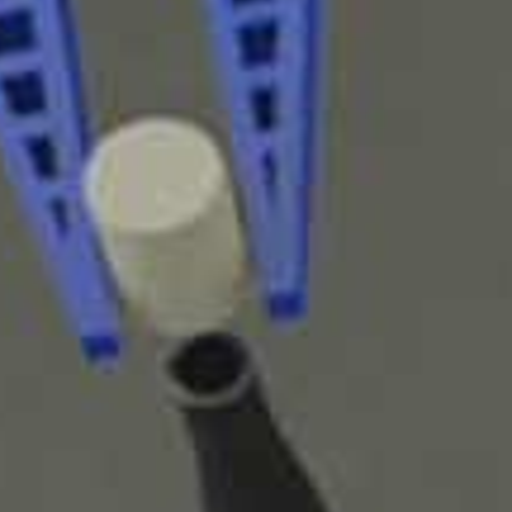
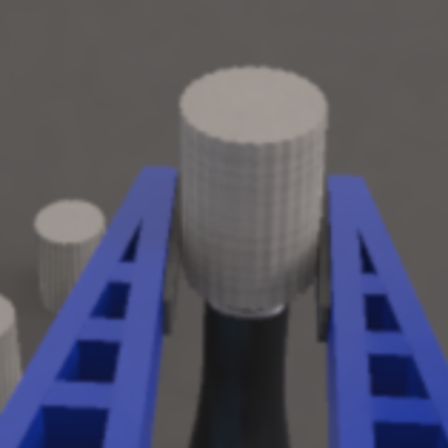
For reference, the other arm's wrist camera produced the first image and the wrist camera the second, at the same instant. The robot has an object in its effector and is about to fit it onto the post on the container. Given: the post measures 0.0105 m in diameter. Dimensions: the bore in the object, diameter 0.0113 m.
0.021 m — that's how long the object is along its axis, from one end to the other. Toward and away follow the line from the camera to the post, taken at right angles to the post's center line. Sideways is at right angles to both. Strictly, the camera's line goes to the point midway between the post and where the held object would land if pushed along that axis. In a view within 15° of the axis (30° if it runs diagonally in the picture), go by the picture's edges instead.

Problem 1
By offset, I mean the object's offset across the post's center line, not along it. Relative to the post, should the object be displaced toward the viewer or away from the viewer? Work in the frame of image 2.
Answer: Away from the viewer

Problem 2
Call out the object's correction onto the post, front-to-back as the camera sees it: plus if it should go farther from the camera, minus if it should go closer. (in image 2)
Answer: +6.4 mm

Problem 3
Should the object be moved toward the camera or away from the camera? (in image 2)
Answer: away from the camera
